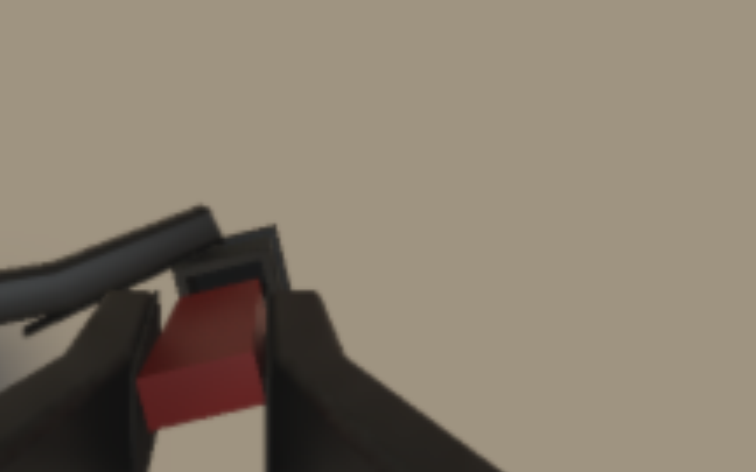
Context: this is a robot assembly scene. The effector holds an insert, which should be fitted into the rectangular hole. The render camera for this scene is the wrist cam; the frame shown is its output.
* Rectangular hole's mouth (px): (227, 286)
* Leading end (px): (222, 306)
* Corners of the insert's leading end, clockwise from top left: (178, 297), (258, 278), (266, 314), (187, 333)
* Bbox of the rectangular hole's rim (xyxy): [185, 259, 269, 313]
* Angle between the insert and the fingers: 8 deg
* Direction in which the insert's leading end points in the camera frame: [0.02, -0.12, 0.99]
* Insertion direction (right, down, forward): [0.02, -0.12, 0.99]
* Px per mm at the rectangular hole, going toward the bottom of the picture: 6.0
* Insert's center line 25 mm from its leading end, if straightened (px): (217, 326)
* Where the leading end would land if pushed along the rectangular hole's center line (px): (226, 294)
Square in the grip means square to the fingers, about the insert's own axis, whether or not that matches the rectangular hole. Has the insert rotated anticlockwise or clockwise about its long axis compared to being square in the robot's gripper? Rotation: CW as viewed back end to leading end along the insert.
Anticlockwise
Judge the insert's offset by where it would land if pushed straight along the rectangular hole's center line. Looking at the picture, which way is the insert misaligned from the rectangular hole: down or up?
Down
